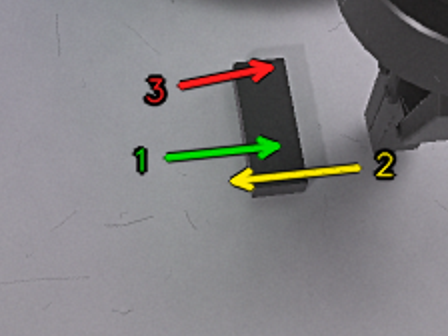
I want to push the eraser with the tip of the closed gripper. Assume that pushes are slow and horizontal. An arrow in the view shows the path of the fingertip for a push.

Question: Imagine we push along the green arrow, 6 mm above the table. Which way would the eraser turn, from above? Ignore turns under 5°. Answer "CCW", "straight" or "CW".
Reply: CCW

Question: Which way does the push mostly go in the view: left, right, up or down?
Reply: right

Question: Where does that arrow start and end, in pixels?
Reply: From (168, 157) to (276, 146)
